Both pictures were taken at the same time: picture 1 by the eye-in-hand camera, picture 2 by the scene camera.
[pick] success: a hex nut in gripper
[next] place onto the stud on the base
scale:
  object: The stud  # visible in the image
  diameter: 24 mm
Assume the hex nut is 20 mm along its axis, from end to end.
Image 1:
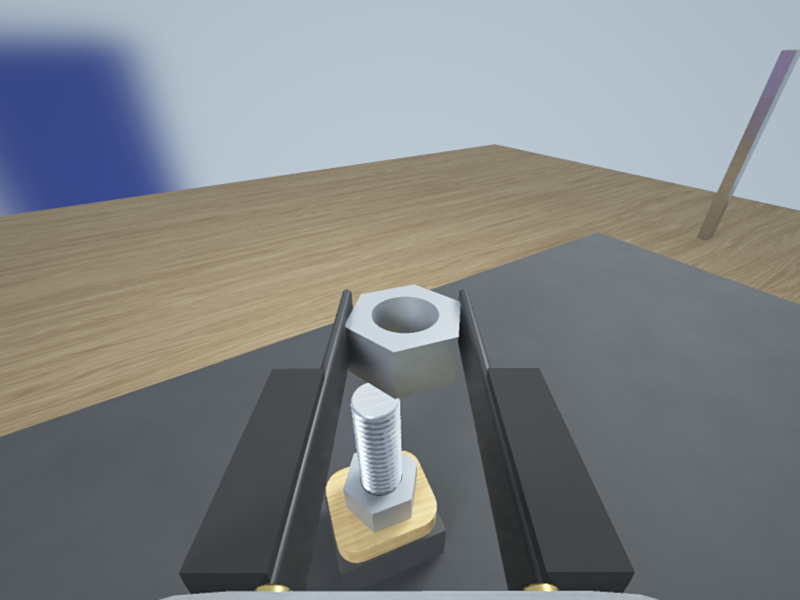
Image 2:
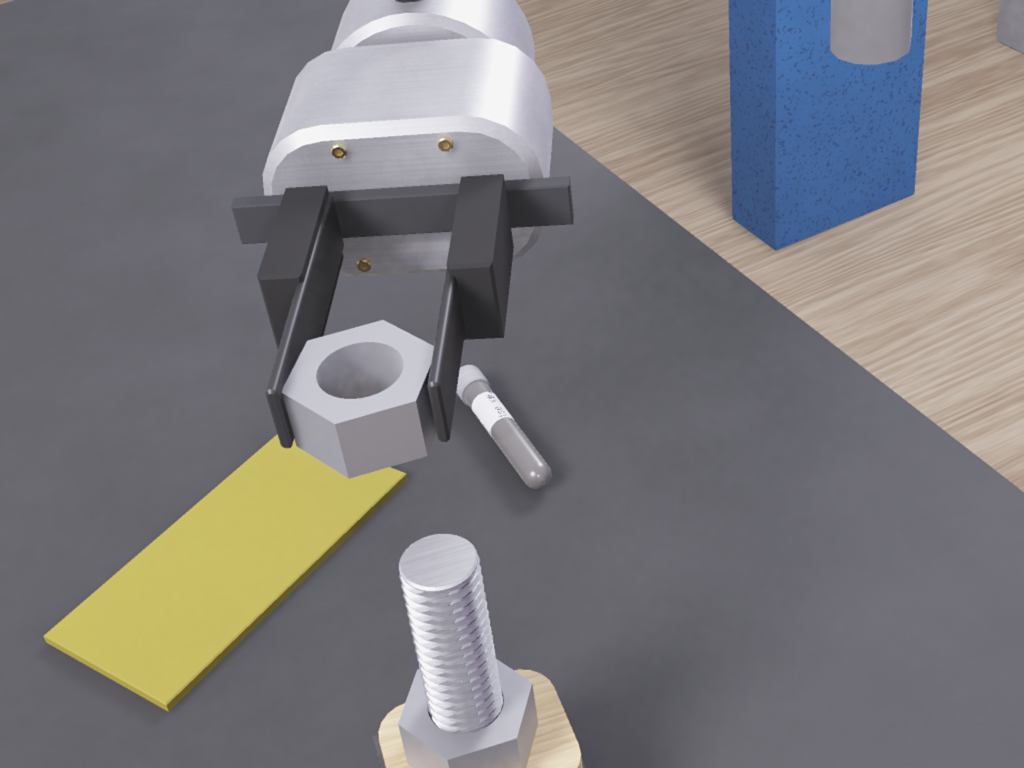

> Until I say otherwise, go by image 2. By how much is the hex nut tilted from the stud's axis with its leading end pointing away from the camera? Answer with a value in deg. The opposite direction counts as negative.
+2

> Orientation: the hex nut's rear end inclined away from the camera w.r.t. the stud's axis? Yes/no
No

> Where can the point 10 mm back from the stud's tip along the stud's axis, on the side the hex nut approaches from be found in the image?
(433, 535)

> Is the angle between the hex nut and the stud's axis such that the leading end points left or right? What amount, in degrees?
Right, 1°

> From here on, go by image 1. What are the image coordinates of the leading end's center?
(405, 358)

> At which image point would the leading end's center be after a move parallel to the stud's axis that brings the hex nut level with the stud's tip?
(406, 424)

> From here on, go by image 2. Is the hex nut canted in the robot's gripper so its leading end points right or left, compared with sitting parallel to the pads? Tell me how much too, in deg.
0°

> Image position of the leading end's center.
(372, 425)

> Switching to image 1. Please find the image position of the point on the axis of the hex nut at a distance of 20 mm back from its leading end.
(405, 314)

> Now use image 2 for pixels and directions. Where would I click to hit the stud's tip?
(437, 560)

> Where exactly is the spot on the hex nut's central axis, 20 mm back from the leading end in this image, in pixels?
(360, 371)

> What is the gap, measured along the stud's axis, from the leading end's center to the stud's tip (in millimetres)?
39 mm

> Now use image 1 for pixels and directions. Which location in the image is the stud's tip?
(375, 398)

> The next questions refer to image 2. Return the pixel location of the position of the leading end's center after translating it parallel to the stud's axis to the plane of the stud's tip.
(394, 524)

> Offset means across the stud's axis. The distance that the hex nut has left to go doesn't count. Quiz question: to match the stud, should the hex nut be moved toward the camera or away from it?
Toward it

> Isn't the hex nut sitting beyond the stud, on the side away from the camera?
Yes

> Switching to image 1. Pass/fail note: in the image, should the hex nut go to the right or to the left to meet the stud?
To the left

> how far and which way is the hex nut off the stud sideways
14 mm right
